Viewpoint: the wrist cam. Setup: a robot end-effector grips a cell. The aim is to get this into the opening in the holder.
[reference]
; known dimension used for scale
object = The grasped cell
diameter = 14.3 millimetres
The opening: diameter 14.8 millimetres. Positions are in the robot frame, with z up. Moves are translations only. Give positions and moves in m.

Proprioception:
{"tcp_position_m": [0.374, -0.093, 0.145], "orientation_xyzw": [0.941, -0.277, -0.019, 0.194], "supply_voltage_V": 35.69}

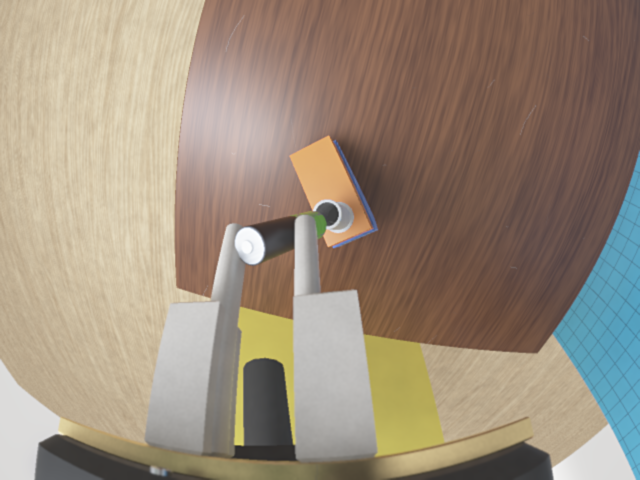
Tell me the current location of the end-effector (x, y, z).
[0.374, -0.093, 0.145]
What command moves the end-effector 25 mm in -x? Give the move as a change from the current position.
[-0.025, 0.000, 0.000]
